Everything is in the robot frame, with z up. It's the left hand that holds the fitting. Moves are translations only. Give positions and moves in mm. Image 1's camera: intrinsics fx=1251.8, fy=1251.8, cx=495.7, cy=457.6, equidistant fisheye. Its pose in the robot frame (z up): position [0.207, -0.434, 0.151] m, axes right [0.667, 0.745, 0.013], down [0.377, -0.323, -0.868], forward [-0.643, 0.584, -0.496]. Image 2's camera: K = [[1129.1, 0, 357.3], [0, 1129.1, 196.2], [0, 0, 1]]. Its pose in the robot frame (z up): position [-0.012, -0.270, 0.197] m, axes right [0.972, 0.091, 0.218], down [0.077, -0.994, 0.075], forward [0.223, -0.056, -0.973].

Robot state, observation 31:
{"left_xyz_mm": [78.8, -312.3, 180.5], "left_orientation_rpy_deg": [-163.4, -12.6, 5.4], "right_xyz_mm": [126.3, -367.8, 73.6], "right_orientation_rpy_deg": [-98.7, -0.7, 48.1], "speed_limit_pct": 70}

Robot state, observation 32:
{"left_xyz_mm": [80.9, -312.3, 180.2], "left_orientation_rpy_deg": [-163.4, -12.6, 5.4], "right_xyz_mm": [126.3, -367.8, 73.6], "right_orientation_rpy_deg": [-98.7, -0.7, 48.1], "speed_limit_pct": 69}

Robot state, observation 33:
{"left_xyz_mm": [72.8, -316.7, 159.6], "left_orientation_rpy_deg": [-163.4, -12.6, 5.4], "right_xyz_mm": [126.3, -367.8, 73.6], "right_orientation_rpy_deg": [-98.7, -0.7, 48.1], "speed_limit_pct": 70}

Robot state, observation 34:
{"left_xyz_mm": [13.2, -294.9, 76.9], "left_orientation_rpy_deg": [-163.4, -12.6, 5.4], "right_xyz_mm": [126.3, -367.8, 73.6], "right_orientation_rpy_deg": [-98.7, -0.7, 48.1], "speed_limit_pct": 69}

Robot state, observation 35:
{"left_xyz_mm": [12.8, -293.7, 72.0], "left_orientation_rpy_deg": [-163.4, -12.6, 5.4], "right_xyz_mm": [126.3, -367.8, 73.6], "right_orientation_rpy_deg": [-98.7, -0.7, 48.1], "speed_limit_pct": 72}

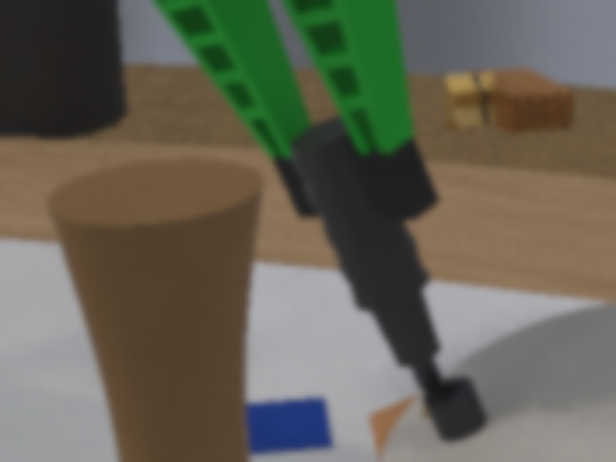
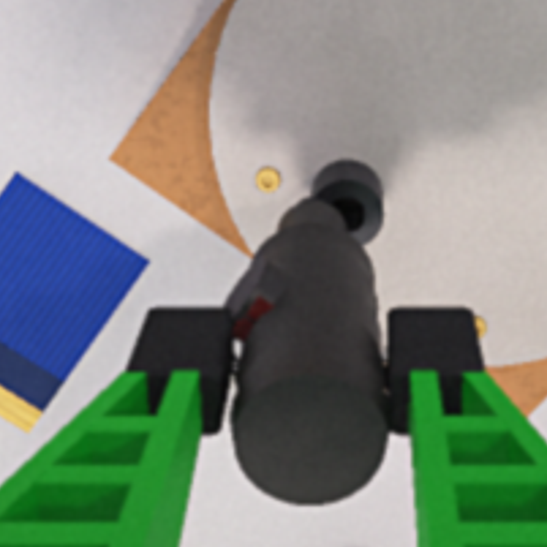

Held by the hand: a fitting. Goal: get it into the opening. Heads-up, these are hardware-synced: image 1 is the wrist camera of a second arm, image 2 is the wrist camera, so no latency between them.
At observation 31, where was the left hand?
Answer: [78.8, -312.3, 180.5]
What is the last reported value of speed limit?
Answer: 72%
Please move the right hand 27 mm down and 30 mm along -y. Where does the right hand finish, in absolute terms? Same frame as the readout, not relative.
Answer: [126.3, -397.8, 46.6]
